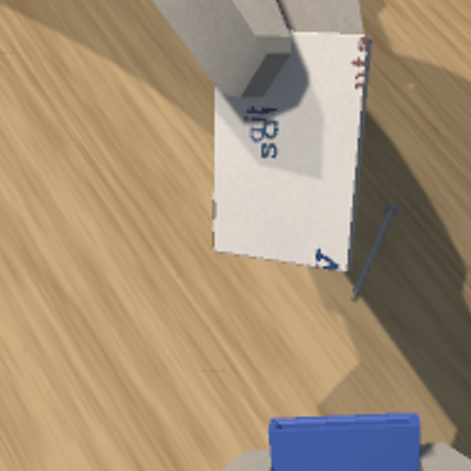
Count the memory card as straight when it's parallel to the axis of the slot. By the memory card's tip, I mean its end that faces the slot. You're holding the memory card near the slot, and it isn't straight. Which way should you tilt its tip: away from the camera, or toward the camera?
away

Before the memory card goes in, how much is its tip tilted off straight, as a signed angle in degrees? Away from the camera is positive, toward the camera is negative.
-3°

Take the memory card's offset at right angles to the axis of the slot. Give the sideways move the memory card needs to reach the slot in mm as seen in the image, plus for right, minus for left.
+9.4 mm

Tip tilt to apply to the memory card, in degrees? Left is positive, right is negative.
-7°

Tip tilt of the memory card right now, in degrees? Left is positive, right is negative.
+7°
